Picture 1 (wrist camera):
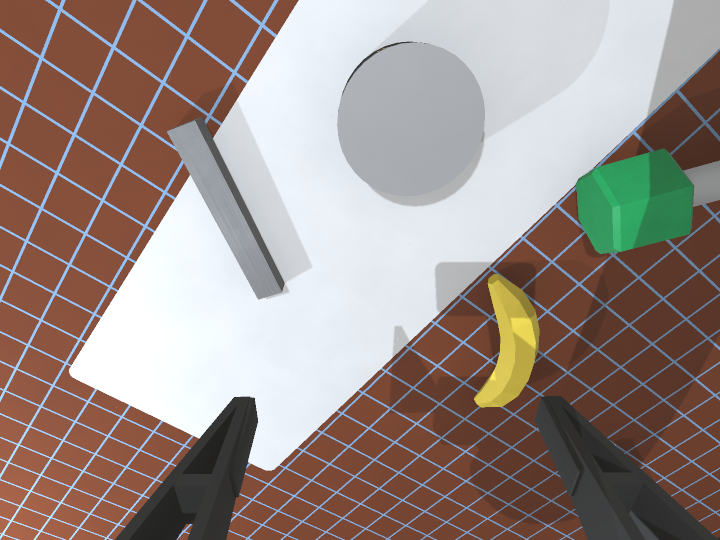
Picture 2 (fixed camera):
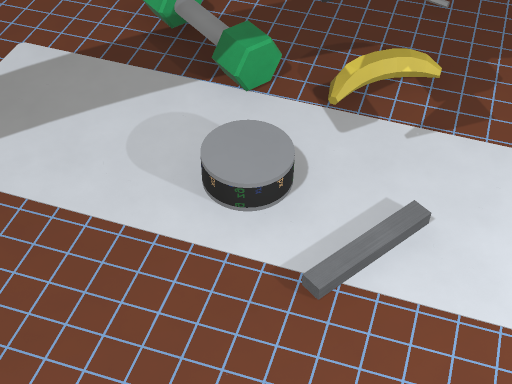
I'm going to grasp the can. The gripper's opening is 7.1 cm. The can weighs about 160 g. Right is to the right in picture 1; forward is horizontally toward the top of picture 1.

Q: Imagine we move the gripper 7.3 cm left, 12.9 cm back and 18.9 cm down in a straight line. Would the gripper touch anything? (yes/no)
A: no
